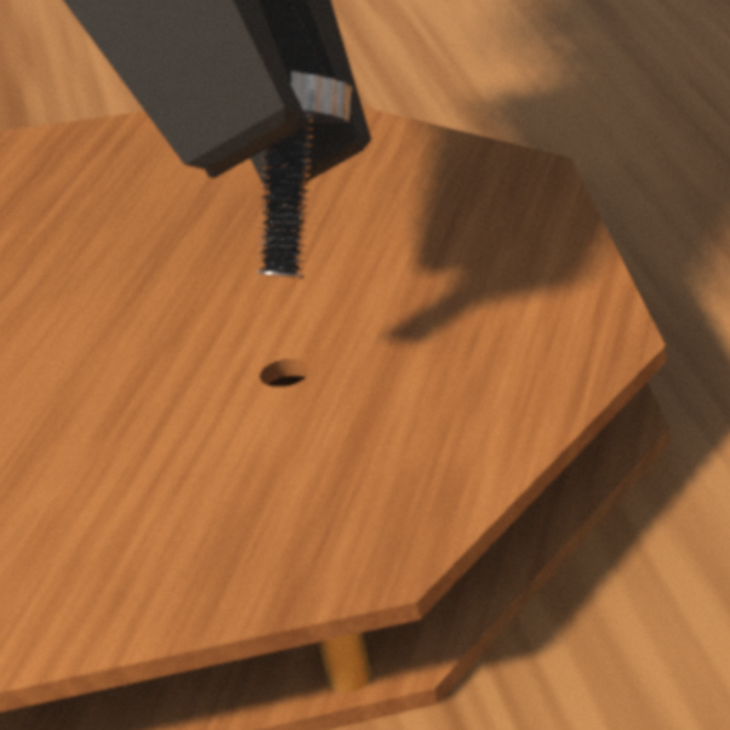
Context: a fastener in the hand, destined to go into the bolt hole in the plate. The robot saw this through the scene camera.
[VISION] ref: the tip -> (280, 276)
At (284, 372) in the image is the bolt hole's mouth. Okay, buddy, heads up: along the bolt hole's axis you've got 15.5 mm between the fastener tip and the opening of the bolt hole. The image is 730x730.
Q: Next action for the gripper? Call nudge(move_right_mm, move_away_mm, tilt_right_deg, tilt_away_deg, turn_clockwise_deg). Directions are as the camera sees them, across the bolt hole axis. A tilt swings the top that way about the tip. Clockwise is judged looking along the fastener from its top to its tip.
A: nudge(-2.3, 2.0, -16, -31, 0)

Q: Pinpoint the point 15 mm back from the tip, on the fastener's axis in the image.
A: (287, 154)

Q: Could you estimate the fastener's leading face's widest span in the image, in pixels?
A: 48

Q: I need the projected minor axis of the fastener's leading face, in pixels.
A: 1

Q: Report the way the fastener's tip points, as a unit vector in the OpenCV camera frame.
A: [-0.09, 0.99, 0.12]

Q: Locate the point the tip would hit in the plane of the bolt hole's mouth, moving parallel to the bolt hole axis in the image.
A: (304, 377)

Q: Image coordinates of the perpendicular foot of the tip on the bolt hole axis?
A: (259, 271)
